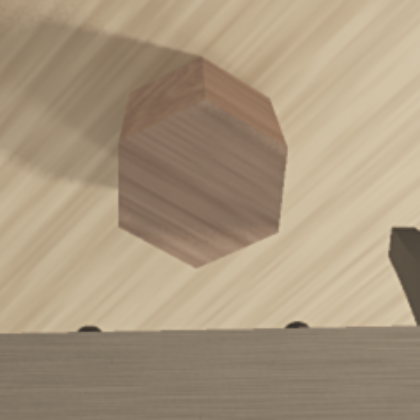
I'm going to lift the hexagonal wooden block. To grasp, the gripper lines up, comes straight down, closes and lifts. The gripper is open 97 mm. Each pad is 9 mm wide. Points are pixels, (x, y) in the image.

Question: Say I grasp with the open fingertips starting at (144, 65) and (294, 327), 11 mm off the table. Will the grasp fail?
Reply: No.
